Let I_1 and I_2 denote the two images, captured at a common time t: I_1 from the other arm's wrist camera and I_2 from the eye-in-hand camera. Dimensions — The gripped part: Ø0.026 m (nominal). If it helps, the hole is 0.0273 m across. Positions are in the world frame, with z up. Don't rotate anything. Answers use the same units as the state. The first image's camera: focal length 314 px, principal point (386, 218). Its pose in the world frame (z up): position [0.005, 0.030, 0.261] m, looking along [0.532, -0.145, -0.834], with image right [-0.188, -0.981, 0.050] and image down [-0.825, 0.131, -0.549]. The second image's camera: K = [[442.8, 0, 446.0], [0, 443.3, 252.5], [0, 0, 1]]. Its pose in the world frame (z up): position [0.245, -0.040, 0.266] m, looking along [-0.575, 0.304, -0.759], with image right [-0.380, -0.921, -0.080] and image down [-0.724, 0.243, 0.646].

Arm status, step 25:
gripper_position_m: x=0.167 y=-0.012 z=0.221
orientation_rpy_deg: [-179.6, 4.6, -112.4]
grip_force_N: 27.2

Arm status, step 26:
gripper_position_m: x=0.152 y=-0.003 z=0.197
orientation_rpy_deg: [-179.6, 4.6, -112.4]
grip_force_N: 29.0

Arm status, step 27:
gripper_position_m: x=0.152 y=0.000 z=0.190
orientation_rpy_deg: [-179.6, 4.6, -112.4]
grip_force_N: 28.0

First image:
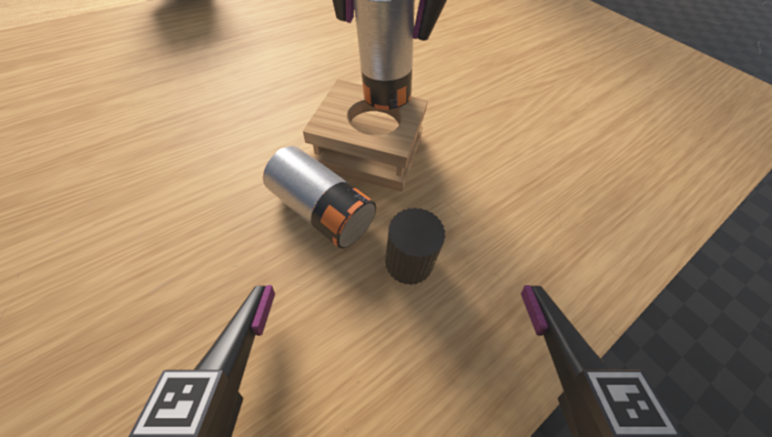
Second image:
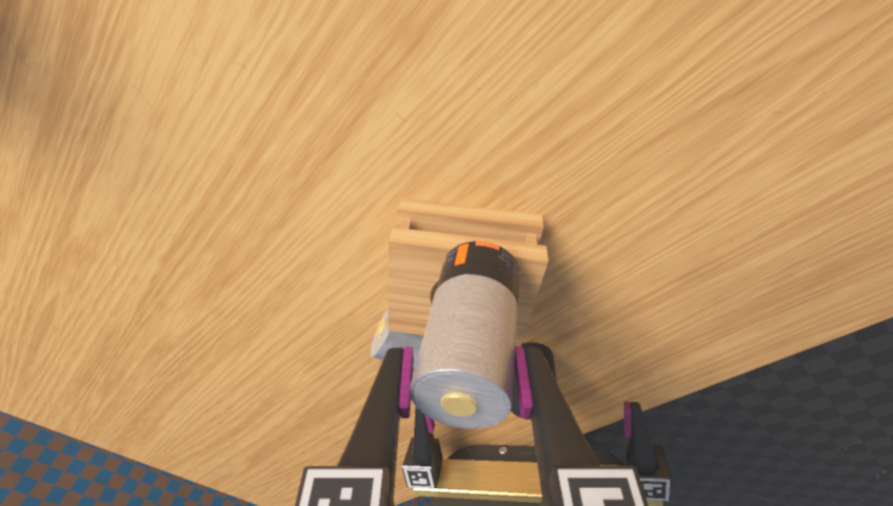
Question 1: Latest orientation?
[-179.6, 4.6, -112.4]
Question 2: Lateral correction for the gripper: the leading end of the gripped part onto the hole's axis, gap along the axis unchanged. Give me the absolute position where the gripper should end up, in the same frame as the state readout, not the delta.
x=0.138 y=0.009 z=0.190
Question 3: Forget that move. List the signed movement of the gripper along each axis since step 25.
x=-0.015 y=0.012 z=-0.031
